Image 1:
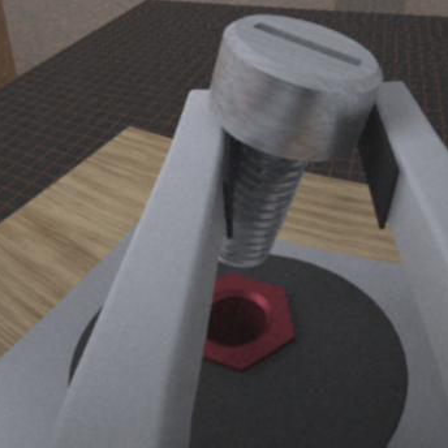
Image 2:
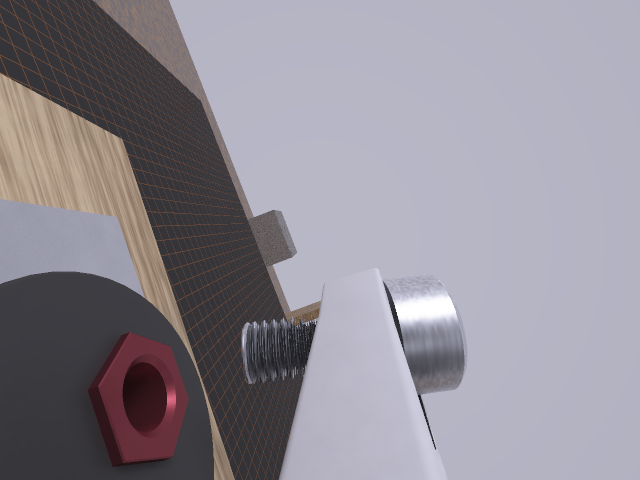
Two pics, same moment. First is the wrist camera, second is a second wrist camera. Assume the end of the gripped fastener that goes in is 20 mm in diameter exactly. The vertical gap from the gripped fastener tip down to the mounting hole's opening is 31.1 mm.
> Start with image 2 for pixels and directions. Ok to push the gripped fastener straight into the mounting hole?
Not yet. Tilt the gripped fastener's tail end 12.8° toward the top of the picture and 9.8° nearer to the camera, pivoting on its leading end. Move the gripped fastener 1.8 mm toward the bottom of the picture and 5.3 mm nearer to the camera. Then push it straight in.
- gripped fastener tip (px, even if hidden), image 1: (236, 244)
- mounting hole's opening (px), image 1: (234, 317)
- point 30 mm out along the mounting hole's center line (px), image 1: (230, 260)
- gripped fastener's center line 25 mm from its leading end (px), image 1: (260, 182)
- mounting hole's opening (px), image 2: (152, 393)
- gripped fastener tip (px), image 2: (246, 352)
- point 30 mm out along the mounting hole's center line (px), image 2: (239, 361)
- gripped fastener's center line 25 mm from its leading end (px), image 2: (322, 343)
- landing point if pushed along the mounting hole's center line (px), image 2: (161, 384)
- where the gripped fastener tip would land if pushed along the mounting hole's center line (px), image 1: (239, 304)
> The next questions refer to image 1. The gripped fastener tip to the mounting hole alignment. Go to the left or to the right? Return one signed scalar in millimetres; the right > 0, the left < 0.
-1.9
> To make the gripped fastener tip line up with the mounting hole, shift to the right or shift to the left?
left
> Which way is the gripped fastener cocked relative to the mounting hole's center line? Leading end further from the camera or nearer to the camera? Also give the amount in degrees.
0.4° further
